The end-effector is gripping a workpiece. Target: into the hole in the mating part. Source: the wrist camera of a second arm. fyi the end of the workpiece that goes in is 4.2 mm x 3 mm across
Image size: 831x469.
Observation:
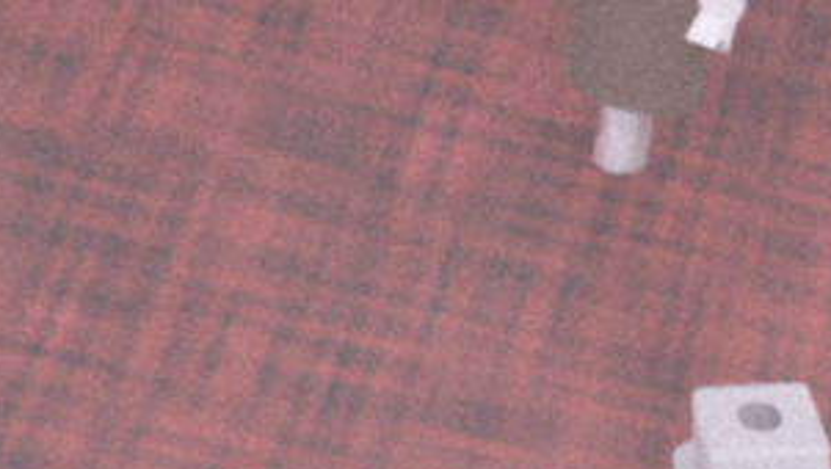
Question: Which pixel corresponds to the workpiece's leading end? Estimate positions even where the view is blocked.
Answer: (619, 161)
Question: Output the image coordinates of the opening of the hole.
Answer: (759, 416)
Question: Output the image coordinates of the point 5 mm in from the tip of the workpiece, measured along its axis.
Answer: (632, 81)
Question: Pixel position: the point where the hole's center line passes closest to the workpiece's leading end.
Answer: (768, 162)
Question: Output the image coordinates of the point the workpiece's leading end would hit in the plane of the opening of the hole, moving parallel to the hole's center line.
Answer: (629, 417)
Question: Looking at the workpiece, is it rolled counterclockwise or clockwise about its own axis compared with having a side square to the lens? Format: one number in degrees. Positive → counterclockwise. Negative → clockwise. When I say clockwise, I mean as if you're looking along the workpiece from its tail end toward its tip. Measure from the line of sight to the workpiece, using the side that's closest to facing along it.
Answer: -22
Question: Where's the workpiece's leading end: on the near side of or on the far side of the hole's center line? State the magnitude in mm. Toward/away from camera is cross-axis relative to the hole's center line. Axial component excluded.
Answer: near side, 0.2 mm
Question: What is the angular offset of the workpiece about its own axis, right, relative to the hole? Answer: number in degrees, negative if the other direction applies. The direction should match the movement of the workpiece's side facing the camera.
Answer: -30
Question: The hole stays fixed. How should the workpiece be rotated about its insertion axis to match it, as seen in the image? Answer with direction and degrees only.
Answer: counterclockwise 30 degrees
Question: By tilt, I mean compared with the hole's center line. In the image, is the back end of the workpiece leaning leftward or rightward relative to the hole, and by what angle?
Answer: Rightward, 11°
